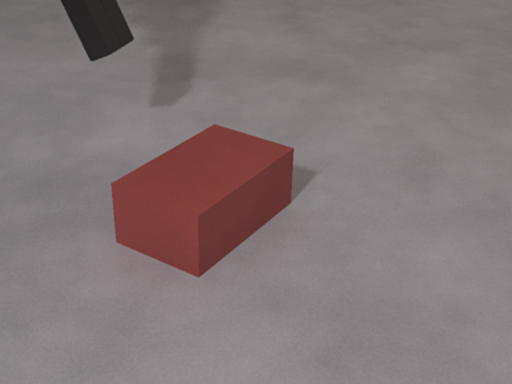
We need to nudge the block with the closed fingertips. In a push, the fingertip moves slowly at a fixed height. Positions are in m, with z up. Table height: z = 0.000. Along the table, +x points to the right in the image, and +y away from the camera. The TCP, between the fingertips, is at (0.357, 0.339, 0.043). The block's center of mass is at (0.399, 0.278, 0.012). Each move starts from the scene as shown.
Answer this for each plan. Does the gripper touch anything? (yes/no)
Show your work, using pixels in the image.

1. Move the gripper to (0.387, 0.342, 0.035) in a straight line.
Path of the gripper's tip: (113, 50) to (187, 70)
Height above the table: 0.043 m to 0.035 m
Nothing is in the way.
Answer: no

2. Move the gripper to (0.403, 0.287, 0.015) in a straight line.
Path of the gripper's tip: (113, 50) to (218, 174)
Height above the table: 0.043 m to 0.015 m
After 0.054 m, a finger hits the block at (177, 146).
Answer: yes
